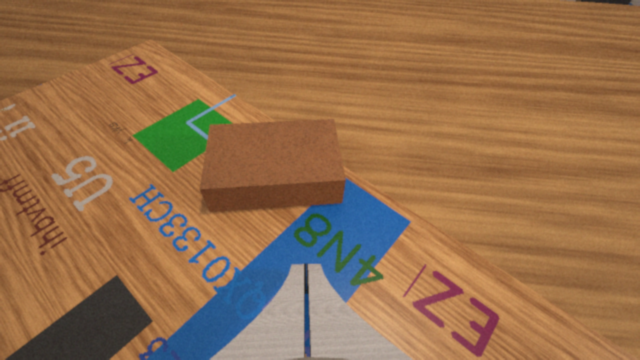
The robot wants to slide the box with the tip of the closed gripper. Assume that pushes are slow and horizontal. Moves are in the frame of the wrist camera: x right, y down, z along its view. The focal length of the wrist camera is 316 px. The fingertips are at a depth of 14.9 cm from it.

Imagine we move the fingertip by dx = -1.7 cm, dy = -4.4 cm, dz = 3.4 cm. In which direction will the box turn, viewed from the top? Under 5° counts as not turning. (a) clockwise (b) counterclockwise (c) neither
c
